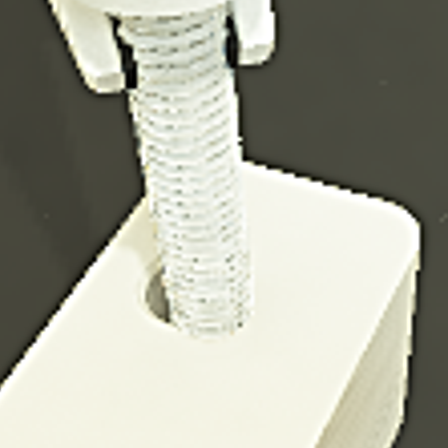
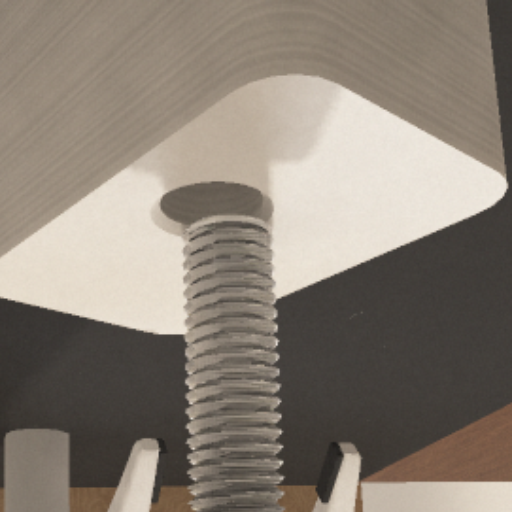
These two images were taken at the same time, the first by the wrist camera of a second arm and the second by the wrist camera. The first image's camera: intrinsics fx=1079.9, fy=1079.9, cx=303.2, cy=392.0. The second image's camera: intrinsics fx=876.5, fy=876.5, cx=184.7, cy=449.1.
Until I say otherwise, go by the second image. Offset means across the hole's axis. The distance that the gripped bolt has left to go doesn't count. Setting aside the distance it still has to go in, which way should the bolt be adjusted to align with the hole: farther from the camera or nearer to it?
Nearer

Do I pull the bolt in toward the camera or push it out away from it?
Pull it in toward the camera, 9.1 mm.

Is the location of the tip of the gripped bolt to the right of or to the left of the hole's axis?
Right

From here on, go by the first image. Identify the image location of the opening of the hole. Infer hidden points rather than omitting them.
(189, 286)

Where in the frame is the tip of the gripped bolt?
(212, 308)

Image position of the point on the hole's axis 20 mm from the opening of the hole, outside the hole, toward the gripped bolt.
(179, 225)

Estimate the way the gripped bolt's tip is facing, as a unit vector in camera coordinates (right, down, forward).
[0.02, 0.59, 0.81]

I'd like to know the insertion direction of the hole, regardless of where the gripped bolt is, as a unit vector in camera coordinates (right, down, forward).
[0.02, 0.60, 0.80]

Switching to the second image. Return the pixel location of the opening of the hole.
(211, 212)

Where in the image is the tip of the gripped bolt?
(227, 232)

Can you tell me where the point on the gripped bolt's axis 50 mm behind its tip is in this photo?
(235, 460)

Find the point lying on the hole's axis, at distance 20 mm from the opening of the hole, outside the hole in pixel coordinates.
(215, 304)

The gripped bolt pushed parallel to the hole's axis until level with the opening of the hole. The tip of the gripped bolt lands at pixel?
(227, 231)

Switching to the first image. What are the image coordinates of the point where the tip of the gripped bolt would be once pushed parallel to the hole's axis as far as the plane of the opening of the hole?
(212, 309)
